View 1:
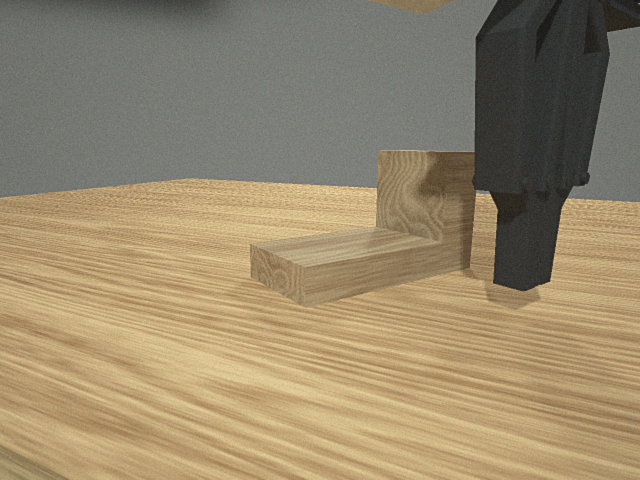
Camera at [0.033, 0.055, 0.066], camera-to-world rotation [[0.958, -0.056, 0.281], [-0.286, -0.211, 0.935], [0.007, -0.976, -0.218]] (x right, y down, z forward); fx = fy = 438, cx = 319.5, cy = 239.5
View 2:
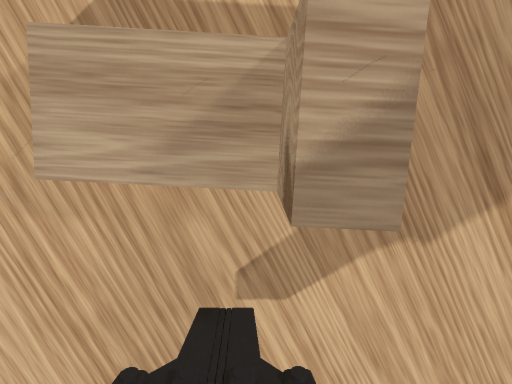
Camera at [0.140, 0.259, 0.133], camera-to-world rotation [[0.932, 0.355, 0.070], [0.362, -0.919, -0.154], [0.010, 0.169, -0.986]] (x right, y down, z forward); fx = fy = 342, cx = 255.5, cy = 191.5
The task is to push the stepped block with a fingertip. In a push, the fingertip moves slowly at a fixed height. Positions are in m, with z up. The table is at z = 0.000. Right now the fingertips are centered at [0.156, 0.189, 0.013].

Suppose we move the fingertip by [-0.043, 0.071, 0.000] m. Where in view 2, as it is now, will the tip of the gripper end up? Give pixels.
[181, 102]

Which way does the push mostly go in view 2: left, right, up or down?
up

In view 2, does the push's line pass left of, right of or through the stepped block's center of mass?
Left of it

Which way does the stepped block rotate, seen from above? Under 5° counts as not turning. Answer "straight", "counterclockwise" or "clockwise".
clockwise
